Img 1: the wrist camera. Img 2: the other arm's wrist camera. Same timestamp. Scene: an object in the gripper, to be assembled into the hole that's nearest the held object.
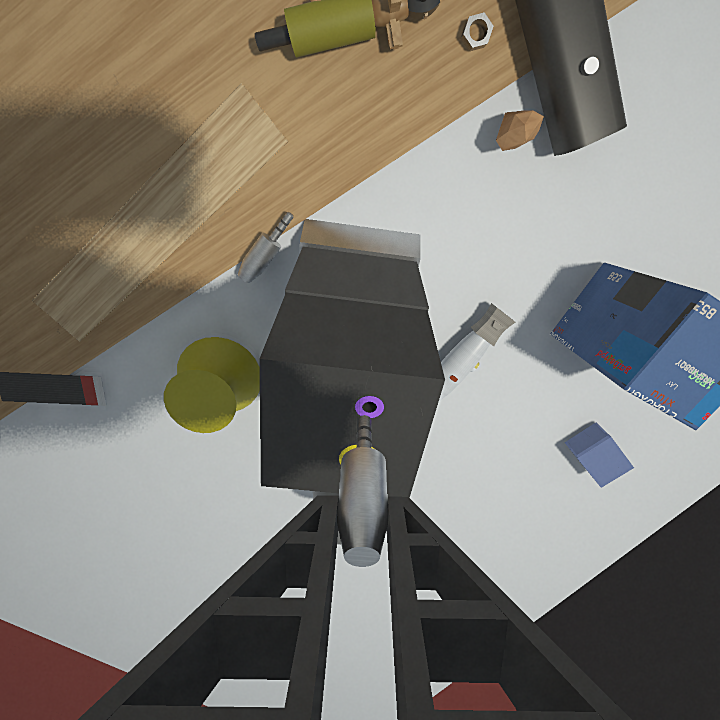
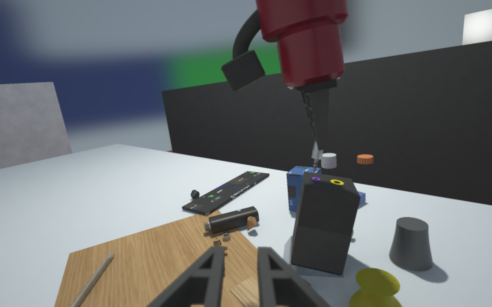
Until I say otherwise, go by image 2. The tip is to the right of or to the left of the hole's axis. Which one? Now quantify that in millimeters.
Left, 3.0 mm

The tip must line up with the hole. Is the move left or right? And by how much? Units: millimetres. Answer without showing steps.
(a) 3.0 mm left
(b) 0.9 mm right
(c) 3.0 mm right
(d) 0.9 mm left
c

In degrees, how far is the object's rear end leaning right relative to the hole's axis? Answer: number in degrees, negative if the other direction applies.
0.0

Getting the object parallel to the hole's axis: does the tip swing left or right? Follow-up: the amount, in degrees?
0.0°

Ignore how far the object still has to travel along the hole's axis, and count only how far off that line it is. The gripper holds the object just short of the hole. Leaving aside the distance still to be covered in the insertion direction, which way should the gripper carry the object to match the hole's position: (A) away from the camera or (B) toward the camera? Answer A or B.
A

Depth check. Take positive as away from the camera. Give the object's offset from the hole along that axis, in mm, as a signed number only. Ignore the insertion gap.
-2.0

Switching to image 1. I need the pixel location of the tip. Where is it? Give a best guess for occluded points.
(364, 419)

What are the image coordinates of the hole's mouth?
(369, 407)

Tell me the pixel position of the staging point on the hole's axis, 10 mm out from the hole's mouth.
(369, 433)

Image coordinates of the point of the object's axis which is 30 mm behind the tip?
(362, 529)

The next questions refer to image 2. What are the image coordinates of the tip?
(314, 171)

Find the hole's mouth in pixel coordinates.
(316, 178)

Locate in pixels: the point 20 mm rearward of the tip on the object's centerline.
(317, 152)

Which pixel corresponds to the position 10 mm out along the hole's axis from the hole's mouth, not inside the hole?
(317, 169)

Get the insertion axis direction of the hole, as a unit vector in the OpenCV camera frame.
[-0.10, 0.95, 0.28]

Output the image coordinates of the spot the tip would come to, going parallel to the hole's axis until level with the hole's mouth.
(312, 178)

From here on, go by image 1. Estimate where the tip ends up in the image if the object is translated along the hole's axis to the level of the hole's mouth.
(364, 397)
